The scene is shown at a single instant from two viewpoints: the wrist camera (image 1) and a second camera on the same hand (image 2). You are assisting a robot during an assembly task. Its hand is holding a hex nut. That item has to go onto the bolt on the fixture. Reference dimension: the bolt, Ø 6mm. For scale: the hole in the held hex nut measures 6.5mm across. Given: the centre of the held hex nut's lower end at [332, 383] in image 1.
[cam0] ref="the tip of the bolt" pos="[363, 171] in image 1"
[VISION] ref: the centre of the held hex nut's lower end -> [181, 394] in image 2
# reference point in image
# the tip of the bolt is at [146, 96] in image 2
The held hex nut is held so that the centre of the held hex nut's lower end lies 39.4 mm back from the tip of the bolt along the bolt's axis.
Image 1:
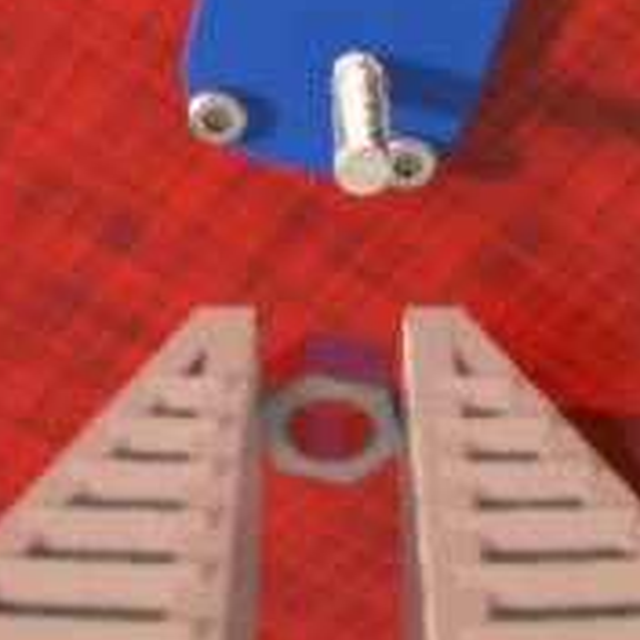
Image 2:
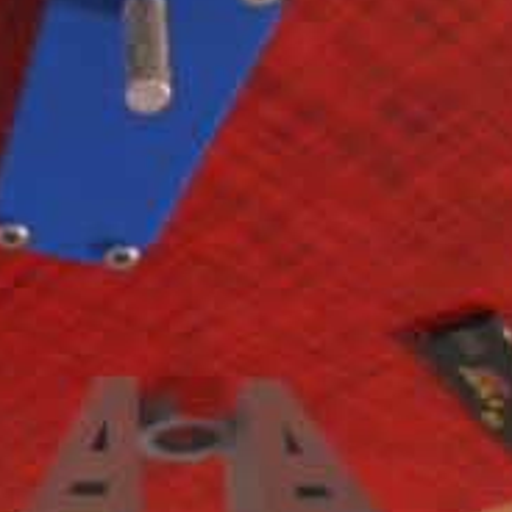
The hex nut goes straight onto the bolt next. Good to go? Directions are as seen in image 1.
No. Move the hex nut 3 mm to the right and 7 mm away from the viewer. Then slide it straight on.
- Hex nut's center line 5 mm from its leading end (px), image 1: [329, 430]
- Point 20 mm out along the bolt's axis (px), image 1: [367, 295]
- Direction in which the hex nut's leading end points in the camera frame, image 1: [0.03, -0.52, 0.86]
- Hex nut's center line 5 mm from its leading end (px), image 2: [185, 438]
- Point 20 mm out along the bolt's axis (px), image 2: [151, 211]
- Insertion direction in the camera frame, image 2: [0.01, -0.77, 0.63]
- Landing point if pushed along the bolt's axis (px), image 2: [166, 137]
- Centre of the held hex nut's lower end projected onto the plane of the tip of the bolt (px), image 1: [332, 110]
